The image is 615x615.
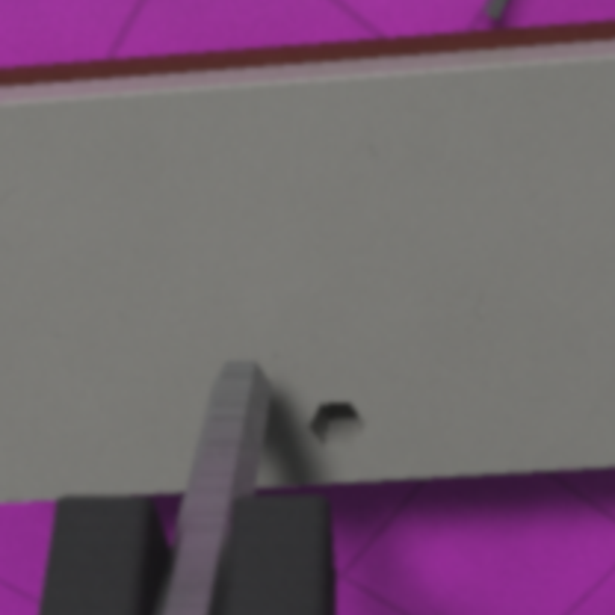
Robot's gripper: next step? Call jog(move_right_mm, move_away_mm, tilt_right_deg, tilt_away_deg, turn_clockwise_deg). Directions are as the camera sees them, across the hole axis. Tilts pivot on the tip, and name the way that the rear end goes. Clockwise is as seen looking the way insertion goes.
jog(15.0, 6.8, -2, -4, -4)
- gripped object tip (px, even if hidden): (242,382)
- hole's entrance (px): (337,425)
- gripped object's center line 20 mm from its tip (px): (227,455)
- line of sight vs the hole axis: 26°
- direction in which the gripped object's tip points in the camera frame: [-0.01, -0.58, 0.82]
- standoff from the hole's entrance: 6.0 mm
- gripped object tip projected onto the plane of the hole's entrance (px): (247,365)
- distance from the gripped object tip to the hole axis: 16.5 mm
